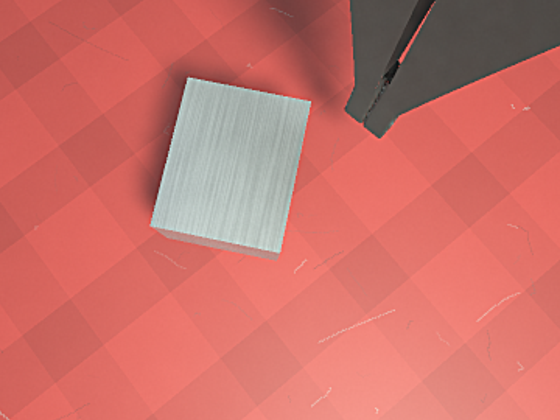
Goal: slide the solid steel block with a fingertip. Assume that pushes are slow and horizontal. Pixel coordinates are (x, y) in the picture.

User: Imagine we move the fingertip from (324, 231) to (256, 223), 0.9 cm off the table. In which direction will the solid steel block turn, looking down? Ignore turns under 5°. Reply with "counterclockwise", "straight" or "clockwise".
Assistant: clockwise
